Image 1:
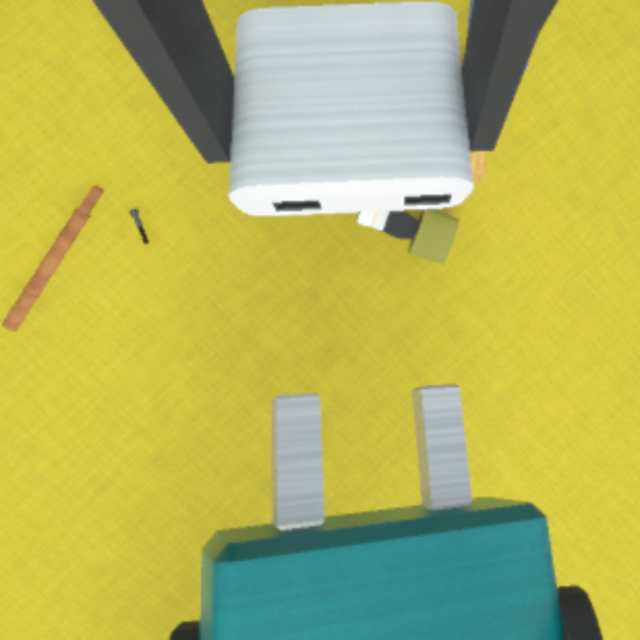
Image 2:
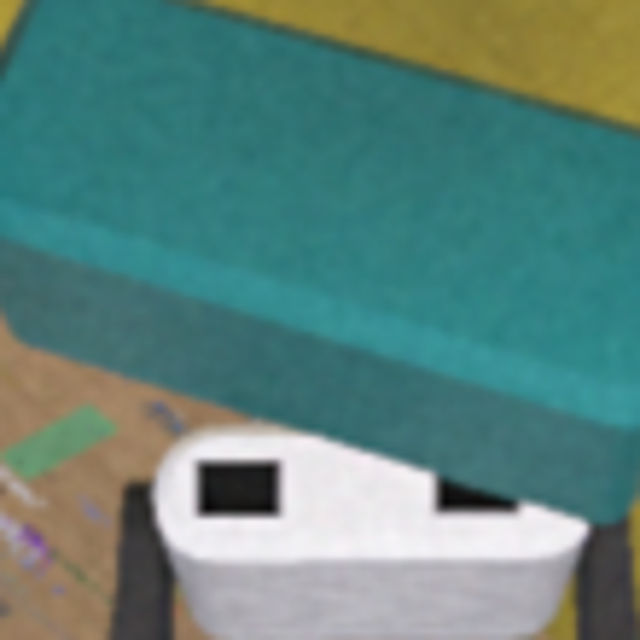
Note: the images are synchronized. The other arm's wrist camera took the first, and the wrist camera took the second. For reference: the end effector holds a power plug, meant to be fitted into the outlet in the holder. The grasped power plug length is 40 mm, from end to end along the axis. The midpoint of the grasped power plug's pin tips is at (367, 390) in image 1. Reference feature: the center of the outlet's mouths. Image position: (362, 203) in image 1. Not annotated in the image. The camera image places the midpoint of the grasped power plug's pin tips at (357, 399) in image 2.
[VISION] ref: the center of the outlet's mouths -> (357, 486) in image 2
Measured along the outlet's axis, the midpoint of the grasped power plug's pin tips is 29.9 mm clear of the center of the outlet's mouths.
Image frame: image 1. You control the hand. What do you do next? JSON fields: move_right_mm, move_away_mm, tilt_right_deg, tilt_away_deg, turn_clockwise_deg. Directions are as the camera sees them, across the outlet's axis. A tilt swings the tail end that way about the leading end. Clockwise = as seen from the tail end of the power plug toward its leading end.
{"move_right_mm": 0.2, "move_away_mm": 2.1, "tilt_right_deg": -2, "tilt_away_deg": 0, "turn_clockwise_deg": -19}
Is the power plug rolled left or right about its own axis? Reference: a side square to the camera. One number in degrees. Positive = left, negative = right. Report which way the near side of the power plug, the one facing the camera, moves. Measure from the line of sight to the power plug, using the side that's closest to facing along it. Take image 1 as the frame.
-18
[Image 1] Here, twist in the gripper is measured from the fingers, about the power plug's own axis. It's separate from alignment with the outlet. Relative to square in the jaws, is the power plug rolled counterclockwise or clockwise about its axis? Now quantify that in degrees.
Clockwise, 19°
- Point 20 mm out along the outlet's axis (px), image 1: (366, 324)
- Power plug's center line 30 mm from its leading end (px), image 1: (382, 628)
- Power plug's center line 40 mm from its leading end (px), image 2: (334, 173)
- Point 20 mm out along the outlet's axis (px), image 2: (356, 416)
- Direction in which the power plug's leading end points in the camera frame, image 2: [0.00, 0.42, 0.91]
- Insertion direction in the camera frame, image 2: [-0.03, 0.41, 0.91]
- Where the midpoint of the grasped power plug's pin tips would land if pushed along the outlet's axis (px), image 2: (358, 508)
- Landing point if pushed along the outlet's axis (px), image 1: (361, 199)
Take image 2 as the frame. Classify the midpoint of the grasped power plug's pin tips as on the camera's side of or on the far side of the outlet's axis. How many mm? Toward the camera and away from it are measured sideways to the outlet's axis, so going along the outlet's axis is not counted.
Camera's side, 2.1 mm
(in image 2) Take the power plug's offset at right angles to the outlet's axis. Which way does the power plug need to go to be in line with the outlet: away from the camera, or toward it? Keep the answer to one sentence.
It needs to go away from the camera.
